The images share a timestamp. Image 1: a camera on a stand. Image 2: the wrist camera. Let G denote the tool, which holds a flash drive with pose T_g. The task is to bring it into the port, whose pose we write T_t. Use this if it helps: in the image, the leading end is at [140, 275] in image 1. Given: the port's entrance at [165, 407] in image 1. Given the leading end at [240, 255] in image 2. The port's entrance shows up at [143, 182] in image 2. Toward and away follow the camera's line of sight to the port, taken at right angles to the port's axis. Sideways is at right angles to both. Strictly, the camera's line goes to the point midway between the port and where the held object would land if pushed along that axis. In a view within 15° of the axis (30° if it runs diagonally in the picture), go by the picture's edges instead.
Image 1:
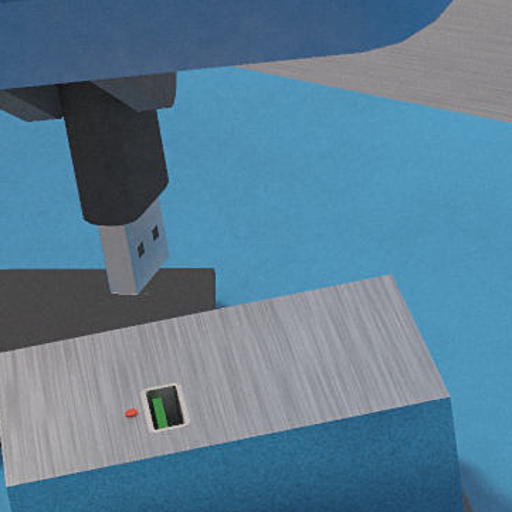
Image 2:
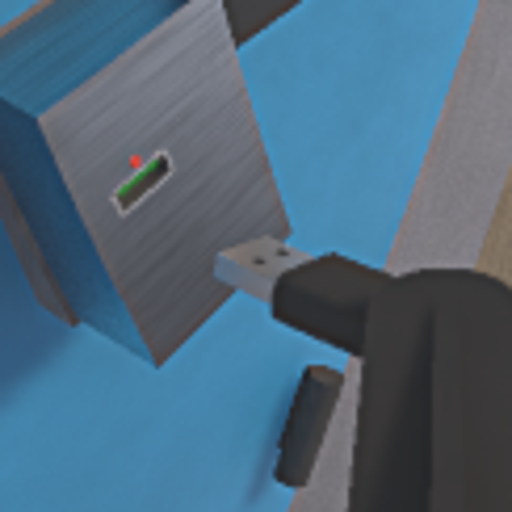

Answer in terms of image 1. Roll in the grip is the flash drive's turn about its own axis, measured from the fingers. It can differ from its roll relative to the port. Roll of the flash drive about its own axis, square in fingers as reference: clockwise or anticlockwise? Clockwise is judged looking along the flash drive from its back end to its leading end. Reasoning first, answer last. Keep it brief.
Across its leading end, its midline runs from [126, 274] to [154, 276]
Square in the fingers, that would run from [125, 276] to [155, 274]
So it's rolled about 17° clockwise
So: Clockwise

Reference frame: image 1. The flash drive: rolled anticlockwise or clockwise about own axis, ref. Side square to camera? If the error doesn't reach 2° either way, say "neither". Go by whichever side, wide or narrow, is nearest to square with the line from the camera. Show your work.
Across its leading end, its midline runs from [126, 274] to [154, 276]
Square to the camera, that would run from [125, 278] to [155, 272]
So it's rolled about 28° clockwise
So: Clockwise

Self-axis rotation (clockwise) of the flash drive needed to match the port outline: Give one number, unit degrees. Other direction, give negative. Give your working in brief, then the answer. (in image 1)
Across its leading end, its midline runs from [126, 274] to [154, 276]
Matched to the port, that would run from [125, 278] to [155, 272]
So it's rolled about 30° clockwise
So: -30

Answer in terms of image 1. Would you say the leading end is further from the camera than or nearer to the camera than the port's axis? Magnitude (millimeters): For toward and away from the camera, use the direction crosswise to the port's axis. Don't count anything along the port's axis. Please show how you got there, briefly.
Image 1: leading end at [140, 275], port at [165, 407]
Image 2: leading end at [240, 255], port at [143, 182]
Let g be the gap along the axis, d the offset away from image 1's camera, and s the offset to the right in image 1
s ≈ 0.0 mm
In image 1 it looks 19.6 mm out along the axis: 0.87 g + 0.49 d = 19.6
In image 2 it looks 3.9 mm across the axis (down is positive): -0.85 d + 0.52 s = 3.9
Solving: g = 25.1 mm, d = -4.6 mm
So: Nearer, 4.6 mm
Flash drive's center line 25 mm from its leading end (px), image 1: [111, 119]
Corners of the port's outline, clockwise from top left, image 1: [145, 391], [175, 385], [185, 424], [154, 430]
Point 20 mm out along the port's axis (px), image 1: [143, 292]
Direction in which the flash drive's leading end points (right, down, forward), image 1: [0.16, 0.89, 0.43]
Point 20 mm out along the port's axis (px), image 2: [233, 226]
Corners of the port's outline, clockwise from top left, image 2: [114, 193], [163, 152], [170, 171], [123, 212]
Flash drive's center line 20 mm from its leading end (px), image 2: [348, 304]
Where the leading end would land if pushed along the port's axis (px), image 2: [125, 197]
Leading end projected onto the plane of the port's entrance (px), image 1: [168, 422]

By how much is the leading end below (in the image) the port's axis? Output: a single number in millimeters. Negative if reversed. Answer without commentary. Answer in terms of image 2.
3.9
